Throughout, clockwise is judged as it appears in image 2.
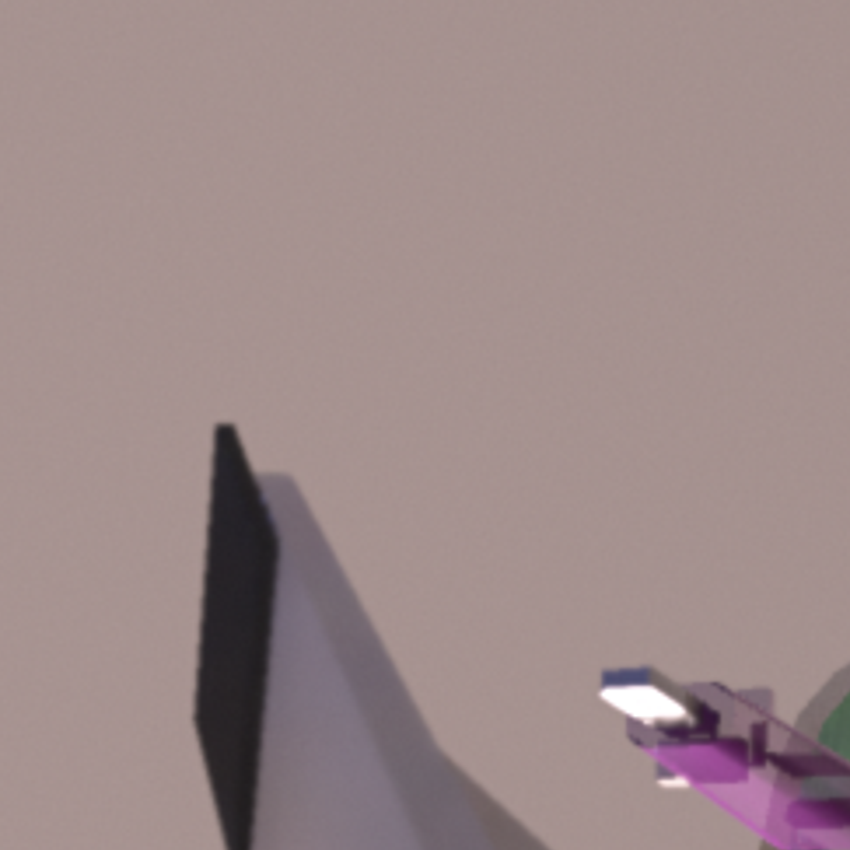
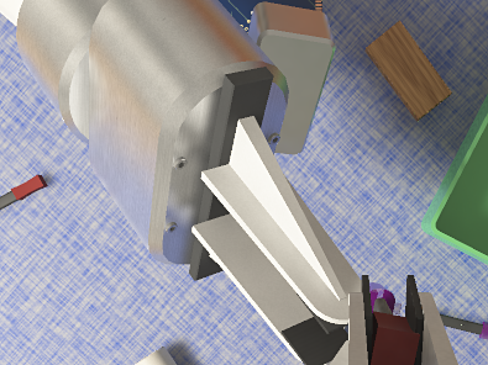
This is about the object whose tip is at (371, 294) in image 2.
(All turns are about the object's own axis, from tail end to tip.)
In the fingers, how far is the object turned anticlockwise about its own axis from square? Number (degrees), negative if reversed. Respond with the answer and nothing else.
-11
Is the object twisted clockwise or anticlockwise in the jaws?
Clockwise
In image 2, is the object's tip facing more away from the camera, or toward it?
Away
